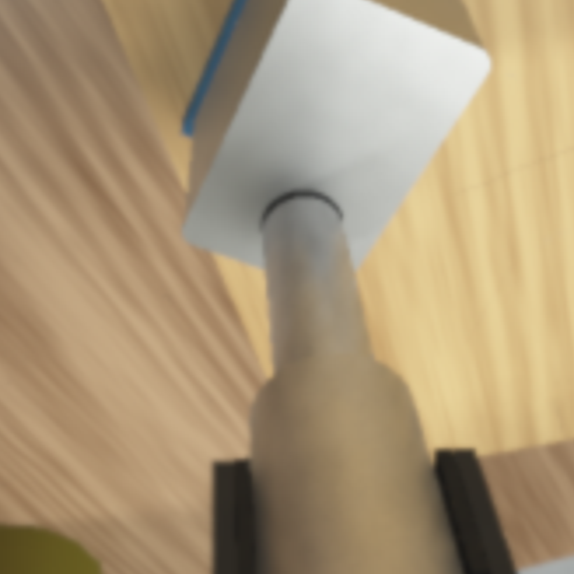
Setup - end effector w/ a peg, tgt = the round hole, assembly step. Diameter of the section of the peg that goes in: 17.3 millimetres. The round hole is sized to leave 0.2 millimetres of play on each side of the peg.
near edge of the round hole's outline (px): [299, 190]
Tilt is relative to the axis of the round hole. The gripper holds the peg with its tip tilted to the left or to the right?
The tip is tilted to the left.
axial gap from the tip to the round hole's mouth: 3.5 mm
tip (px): [302, 234]
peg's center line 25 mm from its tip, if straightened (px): [307, 310]
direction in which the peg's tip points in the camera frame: [0.02, -0.59, 0.80]
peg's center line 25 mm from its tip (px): [313, 300]
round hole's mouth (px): [301, 225]
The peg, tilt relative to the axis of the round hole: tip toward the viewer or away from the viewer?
away
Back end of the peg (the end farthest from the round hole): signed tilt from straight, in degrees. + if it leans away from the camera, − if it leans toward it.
-6°
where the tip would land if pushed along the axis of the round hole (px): [302, 224]
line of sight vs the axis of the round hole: 35°
